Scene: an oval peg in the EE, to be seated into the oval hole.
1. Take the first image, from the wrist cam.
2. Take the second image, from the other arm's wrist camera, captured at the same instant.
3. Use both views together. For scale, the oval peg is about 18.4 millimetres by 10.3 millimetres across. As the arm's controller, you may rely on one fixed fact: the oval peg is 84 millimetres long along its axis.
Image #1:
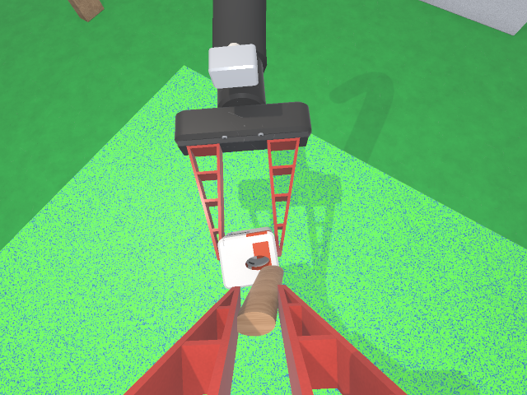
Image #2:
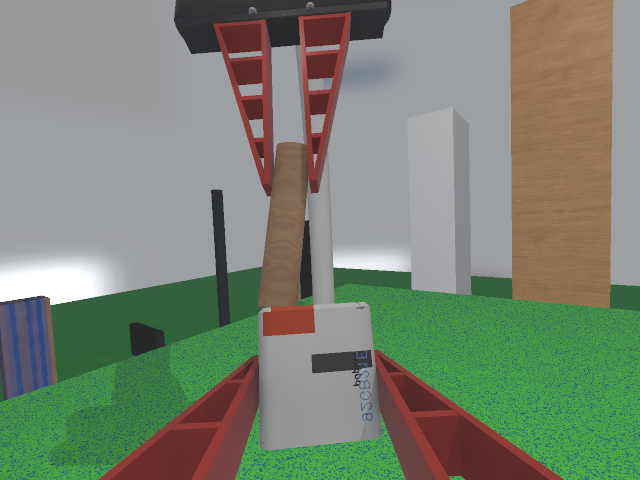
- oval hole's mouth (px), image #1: [257, 262]
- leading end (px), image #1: [271, 272]
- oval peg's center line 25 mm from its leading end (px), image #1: [268, 282]
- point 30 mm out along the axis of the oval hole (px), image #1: [257, 272]
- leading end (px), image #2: [277, 307]
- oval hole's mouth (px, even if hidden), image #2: [297, 308]
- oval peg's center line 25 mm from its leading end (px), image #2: [282, 255]
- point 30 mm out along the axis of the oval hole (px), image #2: [294, 243]
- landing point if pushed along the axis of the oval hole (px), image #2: [277, 310]
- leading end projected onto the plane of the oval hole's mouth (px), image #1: [271, 271]
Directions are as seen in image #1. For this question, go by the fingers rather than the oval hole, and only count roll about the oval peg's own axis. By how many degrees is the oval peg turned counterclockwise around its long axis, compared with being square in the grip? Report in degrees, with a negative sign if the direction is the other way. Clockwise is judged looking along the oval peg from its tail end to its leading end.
4
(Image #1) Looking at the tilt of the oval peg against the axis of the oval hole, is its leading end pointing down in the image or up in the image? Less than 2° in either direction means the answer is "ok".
ok
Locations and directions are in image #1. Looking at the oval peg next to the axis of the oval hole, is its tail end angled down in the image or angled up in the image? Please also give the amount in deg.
1° down
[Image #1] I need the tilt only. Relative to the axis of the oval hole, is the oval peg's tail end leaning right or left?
left
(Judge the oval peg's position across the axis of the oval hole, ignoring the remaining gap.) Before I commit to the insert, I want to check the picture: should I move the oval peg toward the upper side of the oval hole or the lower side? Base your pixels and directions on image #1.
Move it toward the upper side in the picture.
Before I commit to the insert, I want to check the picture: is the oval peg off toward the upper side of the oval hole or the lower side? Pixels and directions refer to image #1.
It's off toward the lower side in the picture.
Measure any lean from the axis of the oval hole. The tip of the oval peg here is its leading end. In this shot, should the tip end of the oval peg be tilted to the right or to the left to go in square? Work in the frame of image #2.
It should be tilted to the right.
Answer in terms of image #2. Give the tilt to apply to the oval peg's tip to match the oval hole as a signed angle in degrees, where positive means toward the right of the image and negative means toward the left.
+8°
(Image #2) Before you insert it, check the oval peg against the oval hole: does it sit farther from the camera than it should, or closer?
Farther
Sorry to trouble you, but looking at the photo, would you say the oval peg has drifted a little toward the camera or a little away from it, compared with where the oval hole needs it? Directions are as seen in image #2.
away
